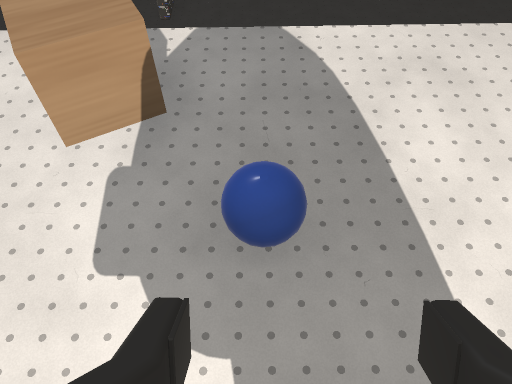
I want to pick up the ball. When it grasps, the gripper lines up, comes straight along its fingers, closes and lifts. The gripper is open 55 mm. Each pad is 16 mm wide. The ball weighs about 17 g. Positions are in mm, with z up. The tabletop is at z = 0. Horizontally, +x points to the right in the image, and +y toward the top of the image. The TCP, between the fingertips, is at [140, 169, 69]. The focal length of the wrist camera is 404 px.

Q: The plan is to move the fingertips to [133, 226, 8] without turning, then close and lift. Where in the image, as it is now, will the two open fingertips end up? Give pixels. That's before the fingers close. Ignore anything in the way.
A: [207, 244] and [331, 245]

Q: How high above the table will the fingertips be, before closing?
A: 8 mm

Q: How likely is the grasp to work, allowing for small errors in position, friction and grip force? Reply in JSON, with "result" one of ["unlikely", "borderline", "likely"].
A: {"result": "borderline"}
